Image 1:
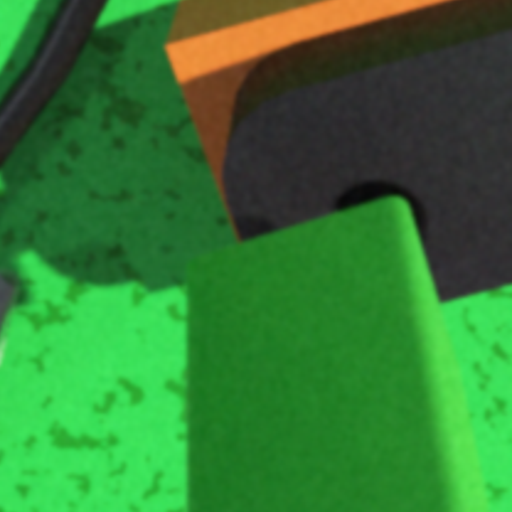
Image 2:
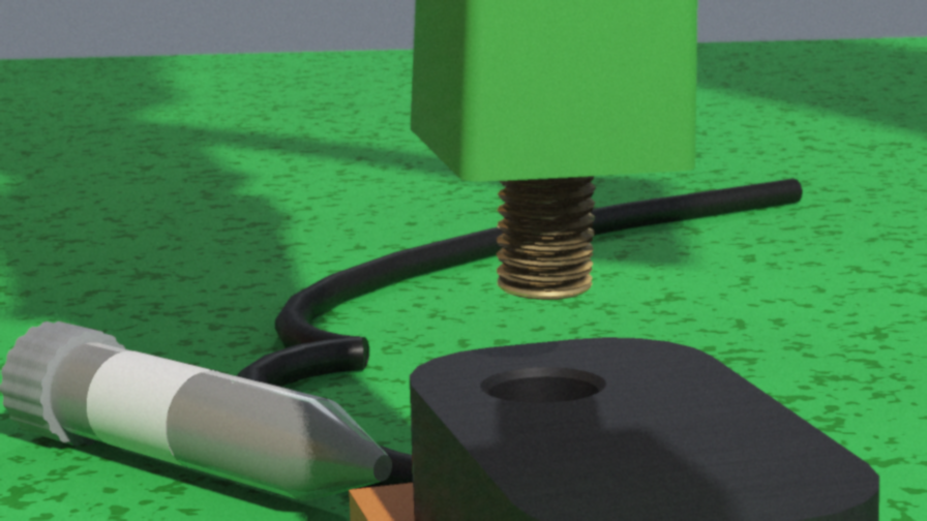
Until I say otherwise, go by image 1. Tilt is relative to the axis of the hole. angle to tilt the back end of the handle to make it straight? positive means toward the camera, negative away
-2.7°

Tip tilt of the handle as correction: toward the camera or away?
As correction, the tip should be tilted 2.7° toward the camera.

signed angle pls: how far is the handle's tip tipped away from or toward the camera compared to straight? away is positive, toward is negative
+2.7°

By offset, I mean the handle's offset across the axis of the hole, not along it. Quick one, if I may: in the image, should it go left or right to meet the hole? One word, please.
right

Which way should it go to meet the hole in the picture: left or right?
Right

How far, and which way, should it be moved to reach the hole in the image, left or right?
6.4 mm right

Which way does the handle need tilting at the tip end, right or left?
Right
